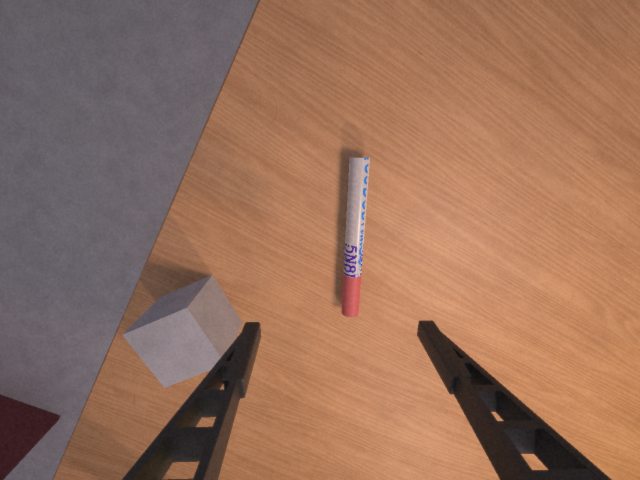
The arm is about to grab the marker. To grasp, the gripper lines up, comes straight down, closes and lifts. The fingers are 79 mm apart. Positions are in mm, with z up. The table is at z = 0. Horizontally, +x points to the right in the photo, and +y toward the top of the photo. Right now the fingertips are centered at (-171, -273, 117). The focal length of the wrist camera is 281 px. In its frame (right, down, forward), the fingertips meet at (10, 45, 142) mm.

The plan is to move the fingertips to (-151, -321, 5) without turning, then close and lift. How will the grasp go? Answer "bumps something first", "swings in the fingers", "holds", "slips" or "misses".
holds

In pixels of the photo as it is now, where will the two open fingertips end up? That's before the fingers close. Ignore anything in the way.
(306, 299) and (390, 298)

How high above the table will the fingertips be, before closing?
5 mm

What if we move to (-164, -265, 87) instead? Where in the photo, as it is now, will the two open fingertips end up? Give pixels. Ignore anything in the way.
(280, 287) and (412, 286)

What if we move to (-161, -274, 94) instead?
(285, 306) and (419, 305)

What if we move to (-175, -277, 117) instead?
(253, 337) and (408, 336)

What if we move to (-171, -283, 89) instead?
(270, 315) and (399, 314)

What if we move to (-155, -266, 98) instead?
(295, 298) and (435, 297)

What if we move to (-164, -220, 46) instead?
(283, 200) and (398, 200)
